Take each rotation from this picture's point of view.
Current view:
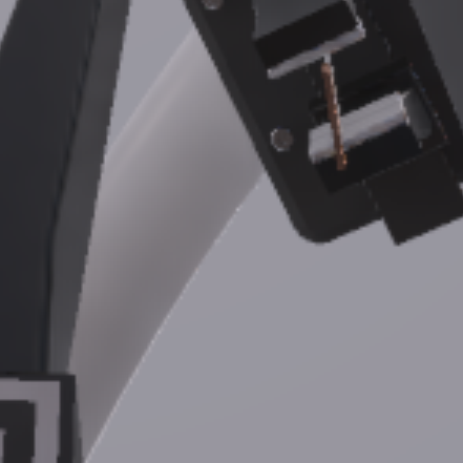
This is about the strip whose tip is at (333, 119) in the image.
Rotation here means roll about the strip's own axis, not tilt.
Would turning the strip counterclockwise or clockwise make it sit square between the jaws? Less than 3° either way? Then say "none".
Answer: Counterclockwise
